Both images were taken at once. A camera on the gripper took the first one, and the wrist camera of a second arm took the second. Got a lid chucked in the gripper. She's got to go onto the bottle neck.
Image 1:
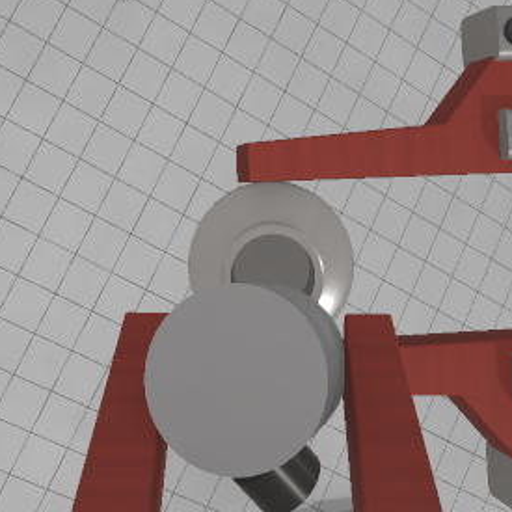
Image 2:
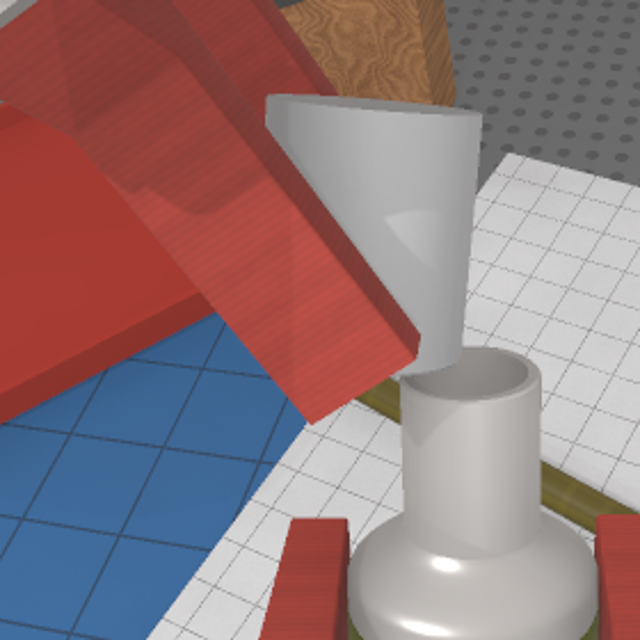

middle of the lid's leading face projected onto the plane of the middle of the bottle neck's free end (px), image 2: (357, 369)
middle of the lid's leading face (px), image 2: (356, 349)
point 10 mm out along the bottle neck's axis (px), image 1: (273, 284)
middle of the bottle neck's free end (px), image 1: (272, 276)
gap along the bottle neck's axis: 2 mm
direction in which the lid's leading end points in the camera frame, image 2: [-0.09, 0.99, 0.14]
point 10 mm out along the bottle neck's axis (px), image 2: (469, 264)
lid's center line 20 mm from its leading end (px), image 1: (237, 377)
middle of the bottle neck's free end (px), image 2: (470, 372)
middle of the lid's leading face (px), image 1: (269, 364)
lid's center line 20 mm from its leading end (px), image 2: (374, 122)
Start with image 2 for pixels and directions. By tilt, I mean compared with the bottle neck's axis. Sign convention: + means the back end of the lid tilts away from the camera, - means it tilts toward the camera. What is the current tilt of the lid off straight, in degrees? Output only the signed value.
+9
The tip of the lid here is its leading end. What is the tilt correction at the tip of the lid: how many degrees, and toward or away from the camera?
9° away from the camera
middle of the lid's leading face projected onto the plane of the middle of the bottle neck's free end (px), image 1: (269, 361)
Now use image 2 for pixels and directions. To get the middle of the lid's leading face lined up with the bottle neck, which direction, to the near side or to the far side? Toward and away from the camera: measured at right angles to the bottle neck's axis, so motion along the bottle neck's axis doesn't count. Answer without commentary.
near side
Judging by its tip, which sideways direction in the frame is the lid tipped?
Left
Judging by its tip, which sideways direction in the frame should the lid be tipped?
Right
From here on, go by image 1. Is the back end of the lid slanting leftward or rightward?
It slants leftward.
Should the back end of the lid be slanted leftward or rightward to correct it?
It should be slanted rightward.
